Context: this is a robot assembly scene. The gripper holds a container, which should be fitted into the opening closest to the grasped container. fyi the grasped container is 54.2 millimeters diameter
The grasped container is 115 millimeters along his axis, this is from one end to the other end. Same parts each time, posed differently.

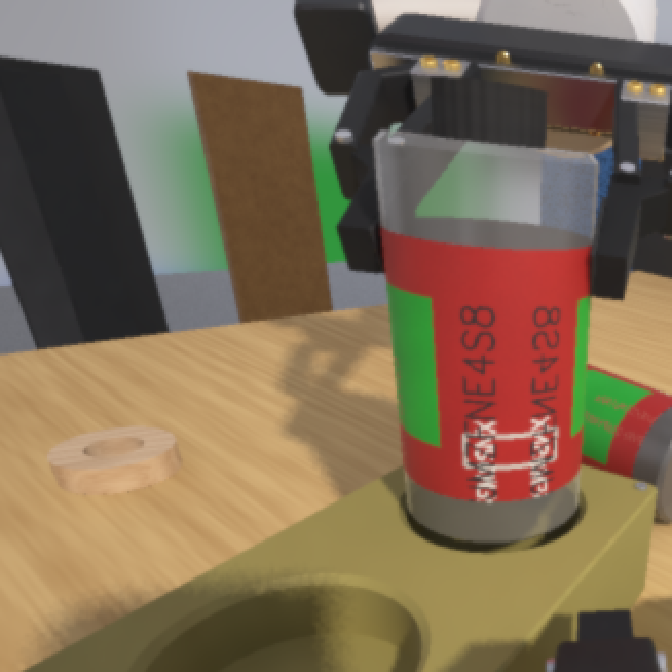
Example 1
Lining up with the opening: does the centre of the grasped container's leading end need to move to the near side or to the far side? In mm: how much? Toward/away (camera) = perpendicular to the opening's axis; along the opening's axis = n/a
0.0 mm

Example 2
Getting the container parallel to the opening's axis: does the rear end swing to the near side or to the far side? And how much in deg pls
0°

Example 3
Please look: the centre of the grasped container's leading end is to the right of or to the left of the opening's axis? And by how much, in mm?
0.0 mm
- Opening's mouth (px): (495, 501)
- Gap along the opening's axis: 0.2 mm

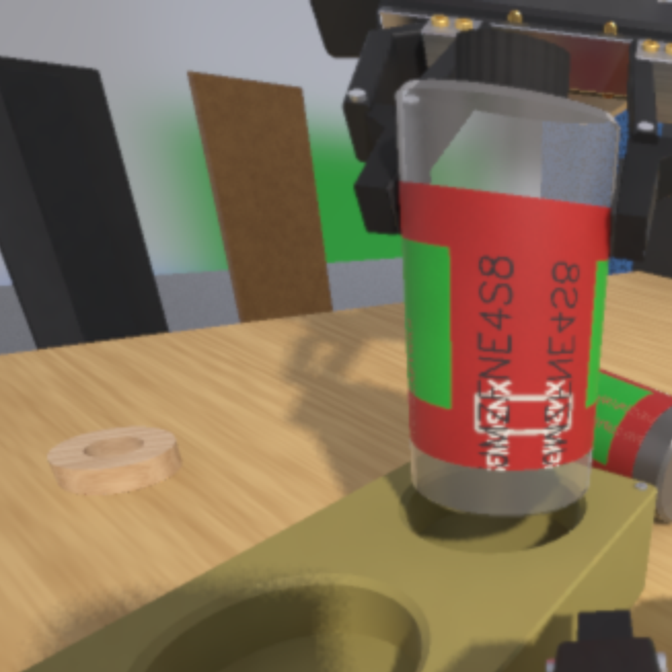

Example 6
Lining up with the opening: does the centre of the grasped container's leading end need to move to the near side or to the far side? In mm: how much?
4.3 mm to the far side

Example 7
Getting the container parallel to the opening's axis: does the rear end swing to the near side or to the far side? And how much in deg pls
5° to the near side

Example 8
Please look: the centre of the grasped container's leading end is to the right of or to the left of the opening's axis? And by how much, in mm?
2.5 mm right
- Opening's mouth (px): (495, 501)
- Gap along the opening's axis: 9.4 mm

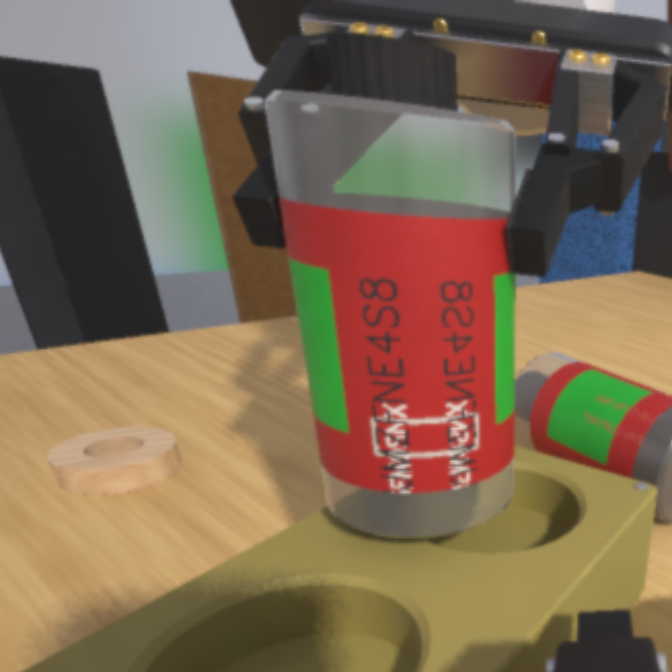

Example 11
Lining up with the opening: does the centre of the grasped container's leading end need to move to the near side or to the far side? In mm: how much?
3.2 mm to the far side

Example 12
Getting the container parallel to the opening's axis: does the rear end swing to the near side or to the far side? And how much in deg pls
1° to the near side

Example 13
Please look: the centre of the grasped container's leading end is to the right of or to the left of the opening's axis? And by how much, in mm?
21.6 mm left
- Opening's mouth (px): (495, 501)
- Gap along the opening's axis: 5.1 mm
